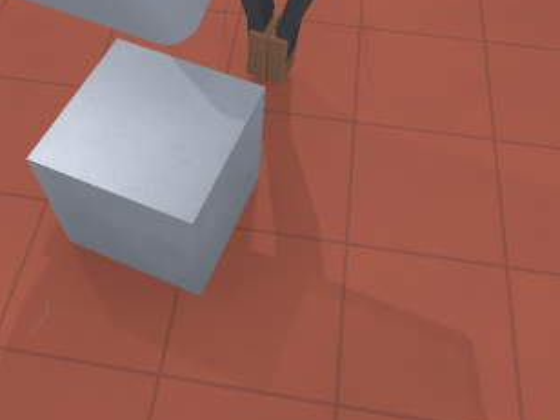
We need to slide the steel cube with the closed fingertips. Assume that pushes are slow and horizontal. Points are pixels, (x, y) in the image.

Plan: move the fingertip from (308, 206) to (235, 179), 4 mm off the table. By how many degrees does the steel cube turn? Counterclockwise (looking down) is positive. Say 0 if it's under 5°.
20
